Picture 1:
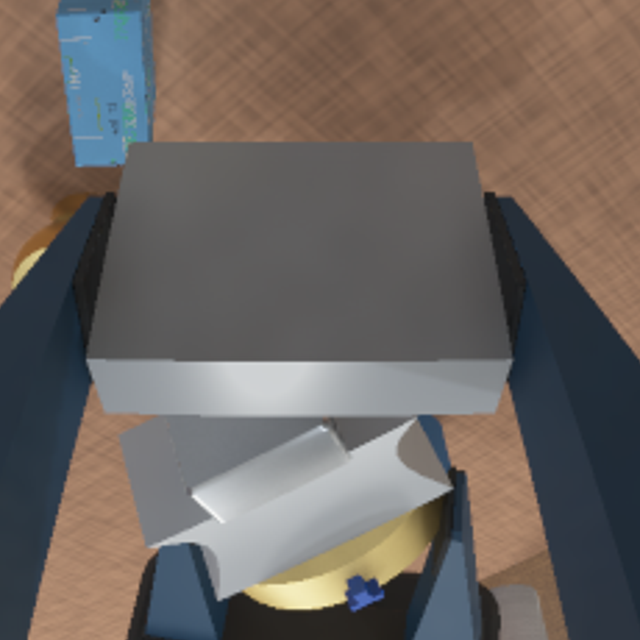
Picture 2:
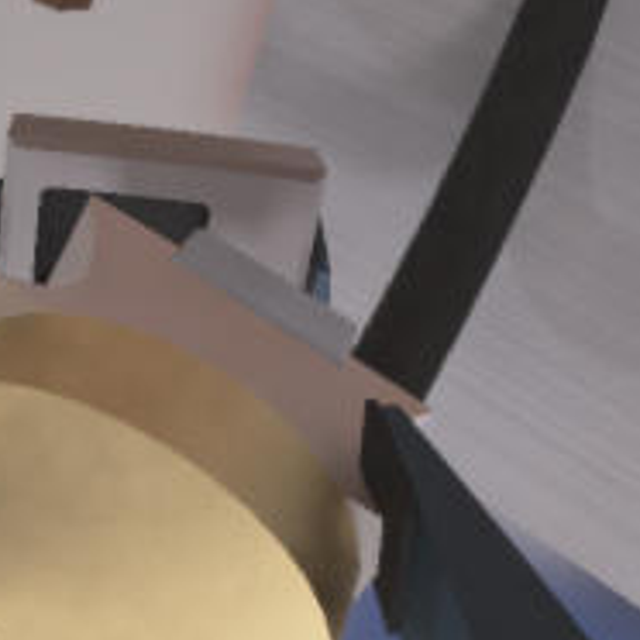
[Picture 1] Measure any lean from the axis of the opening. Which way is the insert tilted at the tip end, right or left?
Left
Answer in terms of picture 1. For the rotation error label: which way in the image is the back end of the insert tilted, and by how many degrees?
Right, 19°
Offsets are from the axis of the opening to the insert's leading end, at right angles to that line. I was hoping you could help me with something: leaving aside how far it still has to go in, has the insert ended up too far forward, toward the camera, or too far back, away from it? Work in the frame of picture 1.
back
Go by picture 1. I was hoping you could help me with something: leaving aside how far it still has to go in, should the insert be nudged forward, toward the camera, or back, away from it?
forward
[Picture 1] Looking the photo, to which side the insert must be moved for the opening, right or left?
Right
